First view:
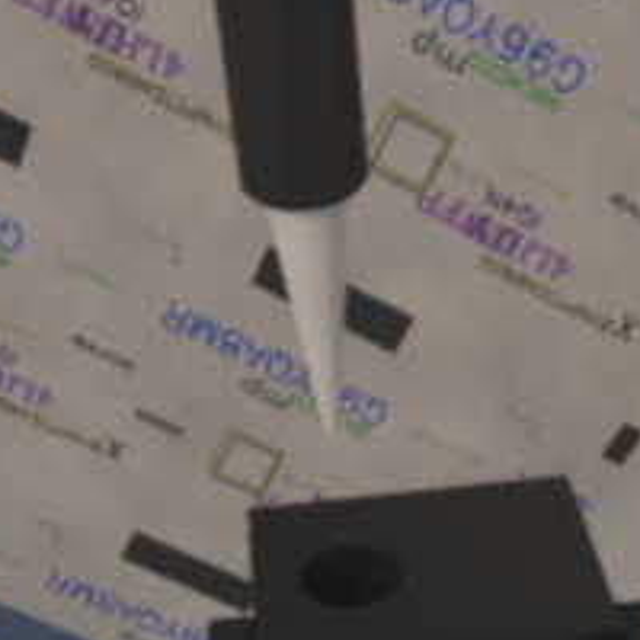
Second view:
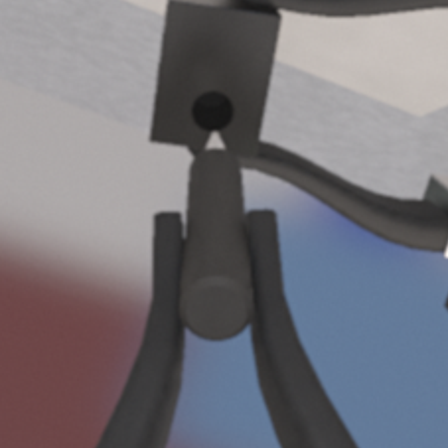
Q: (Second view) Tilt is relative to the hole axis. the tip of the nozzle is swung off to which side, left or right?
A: right
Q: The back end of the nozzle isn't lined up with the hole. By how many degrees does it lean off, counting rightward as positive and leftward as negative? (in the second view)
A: -2°
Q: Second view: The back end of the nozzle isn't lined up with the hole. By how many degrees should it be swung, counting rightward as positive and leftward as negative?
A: +2°
